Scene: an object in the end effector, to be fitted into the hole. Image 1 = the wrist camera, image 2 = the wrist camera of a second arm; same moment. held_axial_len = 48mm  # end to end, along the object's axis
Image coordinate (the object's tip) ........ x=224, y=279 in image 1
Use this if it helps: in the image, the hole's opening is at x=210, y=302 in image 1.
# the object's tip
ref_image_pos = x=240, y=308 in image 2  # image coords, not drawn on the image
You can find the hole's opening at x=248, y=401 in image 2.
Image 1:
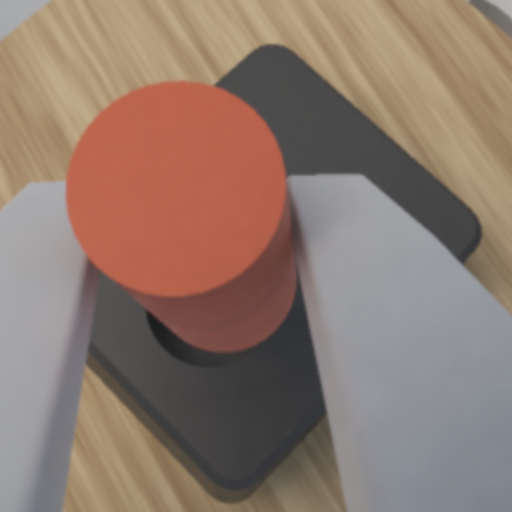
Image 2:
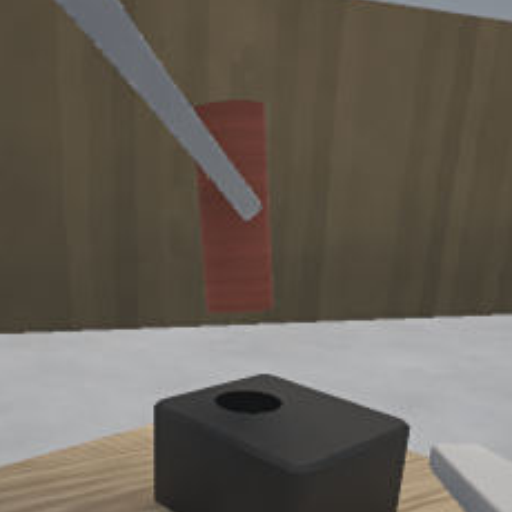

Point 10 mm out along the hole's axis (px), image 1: x=210, y=284
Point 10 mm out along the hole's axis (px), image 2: x=250, y=367
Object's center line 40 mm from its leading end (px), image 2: x=230, y=143
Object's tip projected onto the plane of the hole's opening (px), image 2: x=235, y=402
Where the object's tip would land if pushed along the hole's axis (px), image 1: x=221, y=326
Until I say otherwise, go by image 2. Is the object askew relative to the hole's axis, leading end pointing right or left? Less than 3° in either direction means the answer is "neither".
Right
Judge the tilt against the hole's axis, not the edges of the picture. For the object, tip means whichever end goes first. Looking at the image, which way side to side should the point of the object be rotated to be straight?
Left
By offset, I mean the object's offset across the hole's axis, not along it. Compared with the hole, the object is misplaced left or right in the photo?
Left
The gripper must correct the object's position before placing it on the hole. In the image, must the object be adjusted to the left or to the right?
To the right
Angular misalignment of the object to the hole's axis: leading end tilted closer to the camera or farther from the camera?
Closer
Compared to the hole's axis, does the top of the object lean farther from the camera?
Yes
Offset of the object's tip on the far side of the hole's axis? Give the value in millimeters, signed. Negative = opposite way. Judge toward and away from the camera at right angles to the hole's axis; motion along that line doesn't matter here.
-1.6
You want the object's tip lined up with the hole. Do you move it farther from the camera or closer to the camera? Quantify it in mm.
Farther, 1.6 mm
